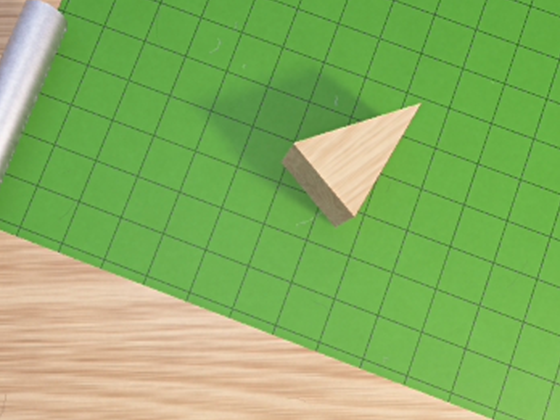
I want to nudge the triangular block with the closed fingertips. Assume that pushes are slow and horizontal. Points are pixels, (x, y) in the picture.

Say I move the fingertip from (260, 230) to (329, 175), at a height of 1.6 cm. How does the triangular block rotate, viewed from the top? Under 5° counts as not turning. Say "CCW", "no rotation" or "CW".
no rotation
